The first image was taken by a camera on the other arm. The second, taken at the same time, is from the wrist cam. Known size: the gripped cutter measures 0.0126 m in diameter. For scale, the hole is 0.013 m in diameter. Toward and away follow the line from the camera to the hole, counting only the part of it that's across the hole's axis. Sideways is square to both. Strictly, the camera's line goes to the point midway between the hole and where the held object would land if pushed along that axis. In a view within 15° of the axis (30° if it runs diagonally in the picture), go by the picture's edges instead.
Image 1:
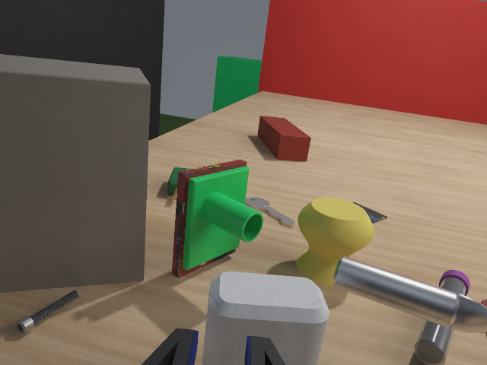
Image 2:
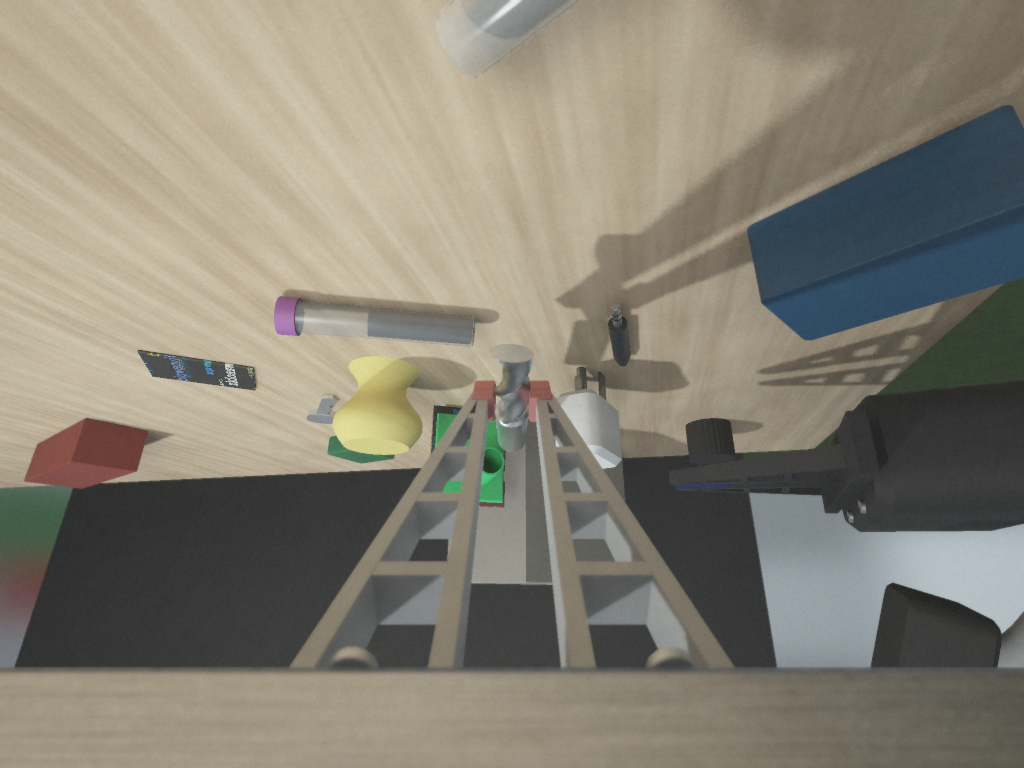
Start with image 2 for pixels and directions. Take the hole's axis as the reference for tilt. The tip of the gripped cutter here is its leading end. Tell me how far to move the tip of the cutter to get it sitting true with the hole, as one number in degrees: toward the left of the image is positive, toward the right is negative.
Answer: 15°
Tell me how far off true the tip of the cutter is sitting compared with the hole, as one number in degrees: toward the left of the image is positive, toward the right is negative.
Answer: -15°
